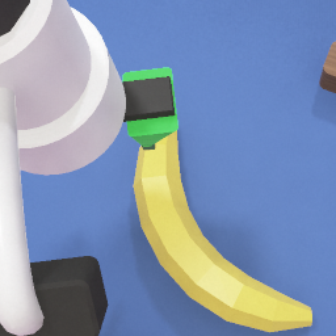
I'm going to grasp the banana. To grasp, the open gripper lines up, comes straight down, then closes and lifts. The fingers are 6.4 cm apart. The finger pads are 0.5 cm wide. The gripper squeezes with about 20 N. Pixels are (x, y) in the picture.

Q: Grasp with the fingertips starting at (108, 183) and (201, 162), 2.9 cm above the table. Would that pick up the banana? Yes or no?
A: No
